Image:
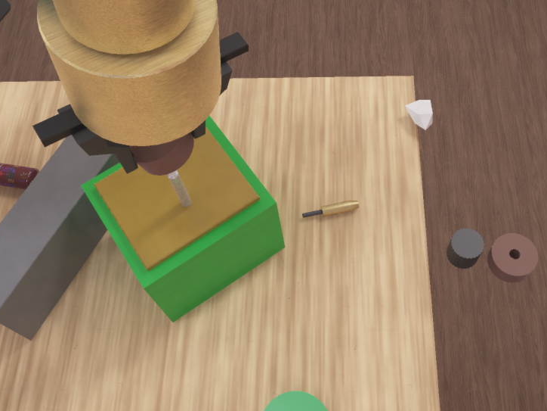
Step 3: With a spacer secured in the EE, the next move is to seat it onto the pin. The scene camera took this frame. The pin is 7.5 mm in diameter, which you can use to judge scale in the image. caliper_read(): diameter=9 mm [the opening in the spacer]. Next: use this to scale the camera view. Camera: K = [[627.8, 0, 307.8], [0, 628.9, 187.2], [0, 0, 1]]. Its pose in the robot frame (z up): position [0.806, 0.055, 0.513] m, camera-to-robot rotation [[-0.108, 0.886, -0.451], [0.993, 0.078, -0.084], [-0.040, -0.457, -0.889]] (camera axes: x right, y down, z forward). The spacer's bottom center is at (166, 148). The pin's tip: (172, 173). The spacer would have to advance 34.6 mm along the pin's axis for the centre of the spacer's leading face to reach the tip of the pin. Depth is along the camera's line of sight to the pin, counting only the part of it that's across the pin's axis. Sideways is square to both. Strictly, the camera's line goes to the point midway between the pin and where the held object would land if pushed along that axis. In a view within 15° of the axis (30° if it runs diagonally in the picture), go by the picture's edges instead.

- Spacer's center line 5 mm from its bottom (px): (162, 144)
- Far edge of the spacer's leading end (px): (156, 127)
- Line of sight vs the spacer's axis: 41°
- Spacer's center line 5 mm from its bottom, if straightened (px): (164, 144)
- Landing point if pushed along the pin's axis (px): (178, 174)

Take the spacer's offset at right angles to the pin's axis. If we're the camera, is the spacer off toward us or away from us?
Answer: toward us

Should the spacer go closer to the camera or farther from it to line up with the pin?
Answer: Farther

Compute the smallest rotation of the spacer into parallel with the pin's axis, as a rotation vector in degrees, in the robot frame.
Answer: [-13, -2, 0]

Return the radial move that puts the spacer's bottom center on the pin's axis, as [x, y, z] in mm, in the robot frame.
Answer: [-0.9, -4.6, 0.0]

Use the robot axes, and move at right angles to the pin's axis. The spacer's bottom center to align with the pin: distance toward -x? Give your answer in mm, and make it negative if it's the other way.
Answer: 0.9

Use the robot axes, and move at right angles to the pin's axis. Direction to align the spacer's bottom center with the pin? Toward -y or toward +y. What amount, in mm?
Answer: 4.6 mm -y

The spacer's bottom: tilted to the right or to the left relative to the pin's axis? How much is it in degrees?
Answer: 12° right

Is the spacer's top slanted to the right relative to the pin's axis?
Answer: No
